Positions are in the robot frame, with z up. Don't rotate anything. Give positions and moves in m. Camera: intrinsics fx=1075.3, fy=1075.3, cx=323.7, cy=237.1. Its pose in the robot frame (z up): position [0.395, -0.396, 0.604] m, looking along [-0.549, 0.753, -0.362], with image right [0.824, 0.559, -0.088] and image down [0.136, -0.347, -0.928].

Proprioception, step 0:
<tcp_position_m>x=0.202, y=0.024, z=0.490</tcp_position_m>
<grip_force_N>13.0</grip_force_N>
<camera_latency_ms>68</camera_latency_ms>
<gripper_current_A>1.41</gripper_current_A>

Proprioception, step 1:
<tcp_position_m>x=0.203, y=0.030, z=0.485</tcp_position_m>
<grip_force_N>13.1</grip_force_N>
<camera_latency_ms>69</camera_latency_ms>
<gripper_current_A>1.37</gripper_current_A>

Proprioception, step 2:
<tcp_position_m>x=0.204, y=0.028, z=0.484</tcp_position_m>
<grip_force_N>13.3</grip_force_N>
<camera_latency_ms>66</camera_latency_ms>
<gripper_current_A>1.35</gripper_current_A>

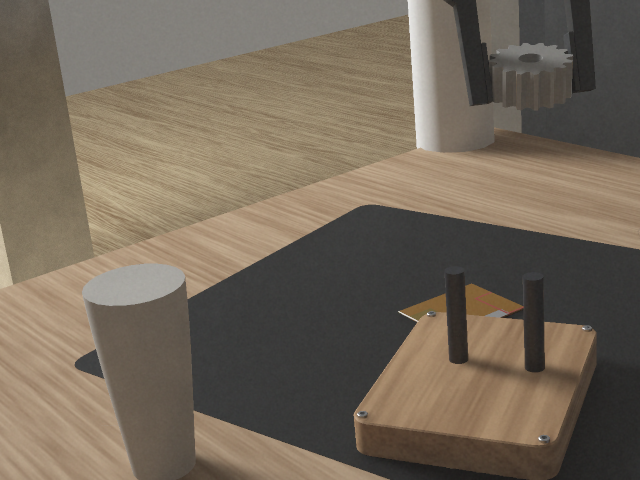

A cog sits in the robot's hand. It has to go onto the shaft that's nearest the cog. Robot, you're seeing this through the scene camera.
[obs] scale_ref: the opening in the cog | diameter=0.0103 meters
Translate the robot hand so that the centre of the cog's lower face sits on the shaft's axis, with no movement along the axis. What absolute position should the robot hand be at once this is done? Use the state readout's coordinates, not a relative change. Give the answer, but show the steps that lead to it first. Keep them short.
Now at x=0.204, y=0.028, z=0.484
Move by x=-0.005, y=0.010, z=0.000
x: 0.204 - 0.005 = 0.199
y: 0.028 + 0.010 = 0.038
z: 0.484 + 0.000 = 0.484
Answer: x=0.199, y=0.038, z=0.484
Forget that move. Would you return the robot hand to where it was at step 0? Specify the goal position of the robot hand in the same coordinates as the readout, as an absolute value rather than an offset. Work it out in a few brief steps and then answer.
Now at x=0.204, y=0.028, z=0.484
Move by x=-0.002, y=-0.004, z=0.006
x: 0.204 - 0.002 = 0.202
y: 0.028 - 0.004 = 0.024
z: 0.484 + 0.006 = 0.490
Answer: x=0.202, y=0.024, z=0.490
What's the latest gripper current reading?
1.35 A
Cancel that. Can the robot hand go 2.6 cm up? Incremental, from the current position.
x=0.000, y=0.000, z=0.026
